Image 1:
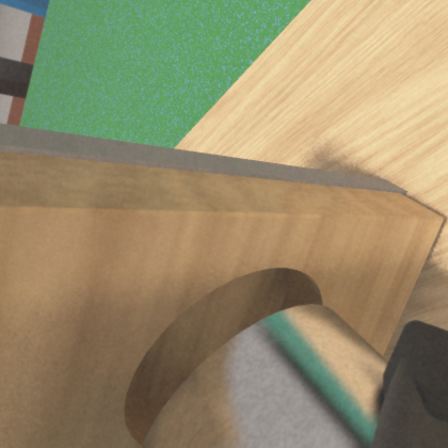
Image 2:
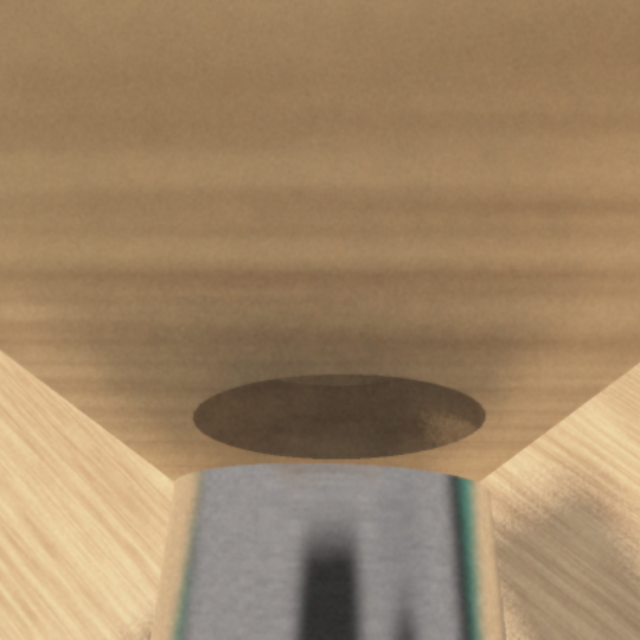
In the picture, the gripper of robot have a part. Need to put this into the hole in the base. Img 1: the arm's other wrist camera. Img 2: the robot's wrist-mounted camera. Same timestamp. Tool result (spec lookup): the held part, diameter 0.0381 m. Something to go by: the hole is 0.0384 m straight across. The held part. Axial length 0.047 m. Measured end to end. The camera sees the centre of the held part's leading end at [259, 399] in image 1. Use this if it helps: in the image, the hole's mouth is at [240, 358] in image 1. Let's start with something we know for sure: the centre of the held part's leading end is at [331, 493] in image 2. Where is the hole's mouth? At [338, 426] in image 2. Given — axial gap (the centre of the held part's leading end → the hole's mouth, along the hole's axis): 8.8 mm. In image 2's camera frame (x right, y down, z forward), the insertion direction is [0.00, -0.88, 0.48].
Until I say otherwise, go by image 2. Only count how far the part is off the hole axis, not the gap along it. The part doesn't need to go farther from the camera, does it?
Yes, it does.
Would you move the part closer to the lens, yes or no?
No
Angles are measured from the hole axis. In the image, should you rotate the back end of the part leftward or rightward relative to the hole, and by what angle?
Rightward, 2°
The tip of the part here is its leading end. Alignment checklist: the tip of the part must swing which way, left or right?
left
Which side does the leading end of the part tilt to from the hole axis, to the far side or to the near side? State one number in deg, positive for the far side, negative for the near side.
-1
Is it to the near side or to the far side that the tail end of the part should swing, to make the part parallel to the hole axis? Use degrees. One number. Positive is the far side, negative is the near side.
-1
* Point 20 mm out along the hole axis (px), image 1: [305, 443]
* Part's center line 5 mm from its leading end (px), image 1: [275, 422]
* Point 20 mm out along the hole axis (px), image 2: [340, 596]
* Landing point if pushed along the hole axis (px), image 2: [330, 424]
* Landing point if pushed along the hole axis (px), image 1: [233, 364]
